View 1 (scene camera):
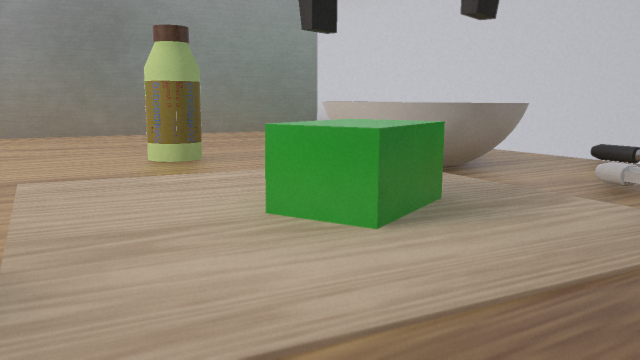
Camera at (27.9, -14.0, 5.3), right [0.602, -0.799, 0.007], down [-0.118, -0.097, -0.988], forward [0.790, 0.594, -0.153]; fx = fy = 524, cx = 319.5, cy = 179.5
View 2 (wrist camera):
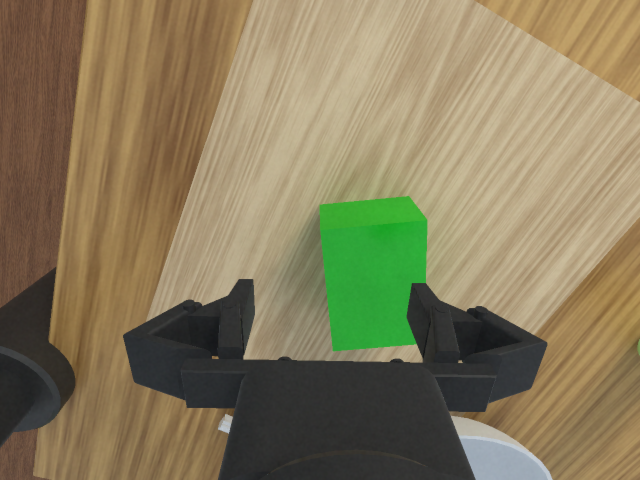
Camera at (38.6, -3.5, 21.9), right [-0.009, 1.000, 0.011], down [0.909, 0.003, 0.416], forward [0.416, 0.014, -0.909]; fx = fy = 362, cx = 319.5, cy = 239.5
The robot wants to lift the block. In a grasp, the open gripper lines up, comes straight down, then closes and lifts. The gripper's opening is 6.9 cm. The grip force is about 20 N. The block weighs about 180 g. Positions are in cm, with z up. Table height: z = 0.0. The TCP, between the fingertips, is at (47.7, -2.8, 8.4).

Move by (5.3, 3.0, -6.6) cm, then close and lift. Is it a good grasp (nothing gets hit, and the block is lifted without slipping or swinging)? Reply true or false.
true

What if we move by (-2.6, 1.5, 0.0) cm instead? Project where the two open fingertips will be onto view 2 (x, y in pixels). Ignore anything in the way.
(287, 244) and (452, 248)

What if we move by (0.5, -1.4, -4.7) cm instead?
(242, 258) and (363, 261)

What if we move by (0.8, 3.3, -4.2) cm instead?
(326, 267) and (448, 270)

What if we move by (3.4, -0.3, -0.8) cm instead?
(256, 345) and (392, 347)
